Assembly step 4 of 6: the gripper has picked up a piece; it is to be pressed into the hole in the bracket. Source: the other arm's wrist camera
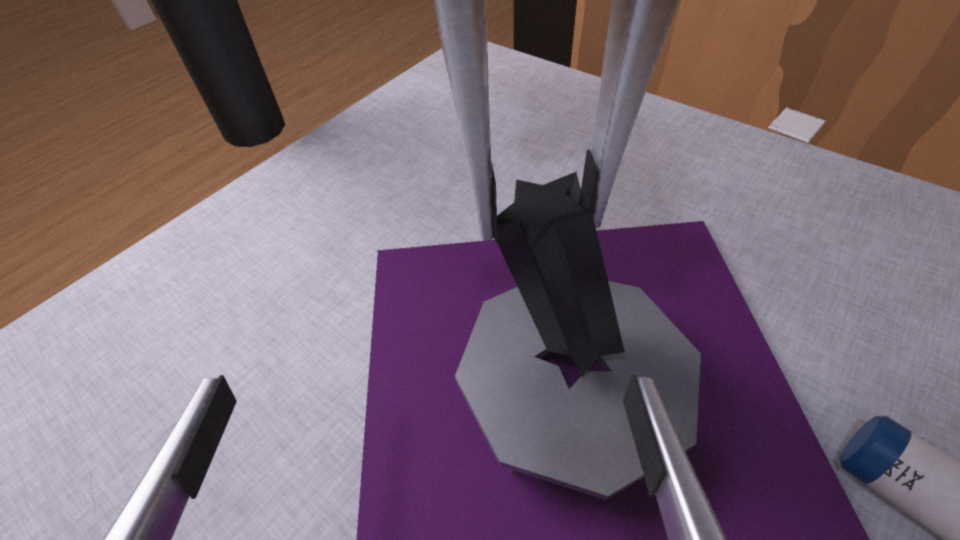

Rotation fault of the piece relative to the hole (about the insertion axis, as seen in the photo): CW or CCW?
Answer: CCW

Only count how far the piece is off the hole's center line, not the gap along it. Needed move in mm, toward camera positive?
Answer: 2 mm

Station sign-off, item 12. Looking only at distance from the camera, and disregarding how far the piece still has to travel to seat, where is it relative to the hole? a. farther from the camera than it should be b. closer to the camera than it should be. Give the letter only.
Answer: a

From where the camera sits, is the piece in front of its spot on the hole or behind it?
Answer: behind

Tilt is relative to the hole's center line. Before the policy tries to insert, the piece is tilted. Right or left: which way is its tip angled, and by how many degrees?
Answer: Right, 16 degrees

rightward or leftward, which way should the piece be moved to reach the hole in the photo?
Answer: leftward
